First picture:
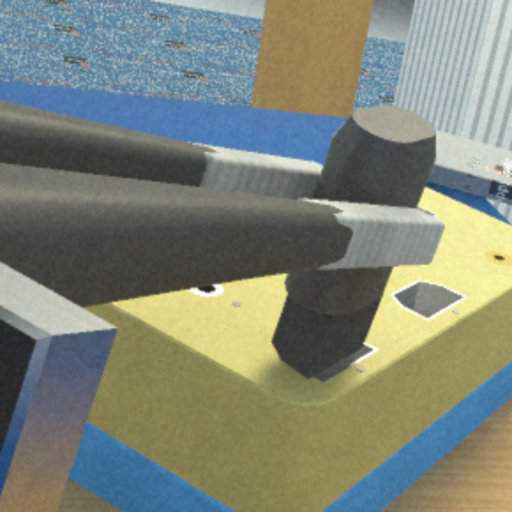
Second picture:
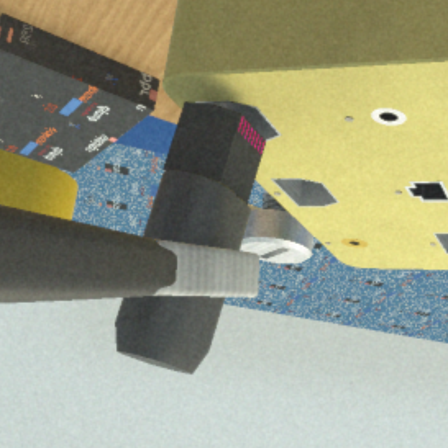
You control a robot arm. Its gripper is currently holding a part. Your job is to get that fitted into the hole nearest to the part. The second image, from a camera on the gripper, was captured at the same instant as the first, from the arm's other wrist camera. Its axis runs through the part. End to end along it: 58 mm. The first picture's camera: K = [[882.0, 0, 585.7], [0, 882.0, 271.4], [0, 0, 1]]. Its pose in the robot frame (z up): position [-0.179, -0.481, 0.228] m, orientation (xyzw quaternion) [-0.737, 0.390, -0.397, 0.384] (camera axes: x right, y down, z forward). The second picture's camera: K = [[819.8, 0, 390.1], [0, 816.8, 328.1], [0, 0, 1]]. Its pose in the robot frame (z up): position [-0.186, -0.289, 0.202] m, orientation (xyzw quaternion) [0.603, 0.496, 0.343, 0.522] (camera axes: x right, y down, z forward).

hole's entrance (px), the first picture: (327, 352)
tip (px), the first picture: (313, 348)
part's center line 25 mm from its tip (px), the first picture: (346, 258)
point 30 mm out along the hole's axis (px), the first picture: (350, 238)
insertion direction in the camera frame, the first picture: [-0.28, 0.88, 0.39]
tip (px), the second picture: (229, 124)
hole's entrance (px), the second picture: (242, 122)
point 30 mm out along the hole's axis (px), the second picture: (223, 240)
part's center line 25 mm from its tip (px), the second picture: (198, 223)
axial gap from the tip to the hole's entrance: 3 mm
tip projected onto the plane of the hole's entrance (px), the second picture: (232, 110)
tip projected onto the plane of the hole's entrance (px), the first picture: (311, 360)
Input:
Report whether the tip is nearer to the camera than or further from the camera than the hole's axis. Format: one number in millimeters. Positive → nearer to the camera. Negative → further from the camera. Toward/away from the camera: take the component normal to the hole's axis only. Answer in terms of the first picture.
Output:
5
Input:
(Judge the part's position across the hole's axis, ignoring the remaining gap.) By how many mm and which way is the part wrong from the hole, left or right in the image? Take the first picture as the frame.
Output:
3 mm left
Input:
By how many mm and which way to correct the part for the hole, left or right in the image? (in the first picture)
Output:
3 mm right
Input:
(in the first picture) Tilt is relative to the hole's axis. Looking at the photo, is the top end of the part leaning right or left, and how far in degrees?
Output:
Right, 7°
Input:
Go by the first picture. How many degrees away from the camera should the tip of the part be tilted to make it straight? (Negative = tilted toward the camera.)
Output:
-5°
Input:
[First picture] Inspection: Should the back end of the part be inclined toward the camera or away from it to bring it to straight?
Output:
The back end should be inclined 5° away from the camera.
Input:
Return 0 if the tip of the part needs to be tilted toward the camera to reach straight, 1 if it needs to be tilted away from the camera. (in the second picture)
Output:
1
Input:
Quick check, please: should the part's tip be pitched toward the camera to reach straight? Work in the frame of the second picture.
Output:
No
